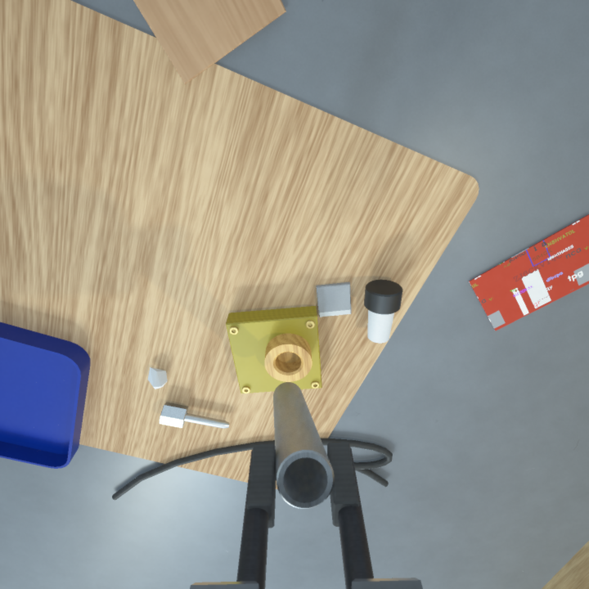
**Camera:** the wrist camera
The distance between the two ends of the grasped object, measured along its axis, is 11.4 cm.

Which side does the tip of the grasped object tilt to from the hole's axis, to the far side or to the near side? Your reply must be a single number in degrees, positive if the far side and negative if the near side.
31
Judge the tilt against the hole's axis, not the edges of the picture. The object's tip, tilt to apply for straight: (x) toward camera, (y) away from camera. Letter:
x
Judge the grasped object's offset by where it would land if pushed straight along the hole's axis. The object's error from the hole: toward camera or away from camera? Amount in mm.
Toward camera, 3 mm.
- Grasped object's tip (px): (287, 396)
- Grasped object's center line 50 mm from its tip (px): (292, 420)
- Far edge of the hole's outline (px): (288, 373)
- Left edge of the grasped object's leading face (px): (273, 396)
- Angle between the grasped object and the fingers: 31°
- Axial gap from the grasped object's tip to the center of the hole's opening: 37 mm
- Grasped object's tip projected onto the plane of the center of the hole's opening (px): (288, 360)
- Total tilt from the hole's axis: 31°
